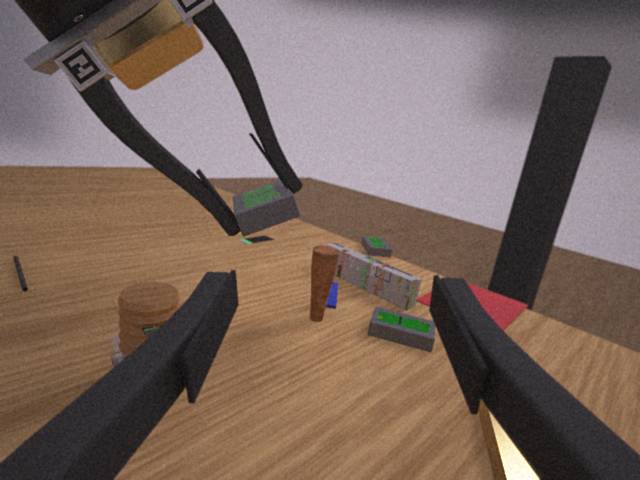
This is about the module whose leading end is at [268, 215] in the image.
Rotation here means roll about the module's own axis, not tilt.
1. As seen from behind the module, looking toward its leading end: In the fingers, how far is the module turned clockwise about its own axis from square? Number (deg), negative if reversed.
-16
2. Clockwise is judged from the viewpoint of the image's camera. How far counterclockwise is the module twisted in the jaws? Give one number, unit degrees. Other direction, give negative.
-16
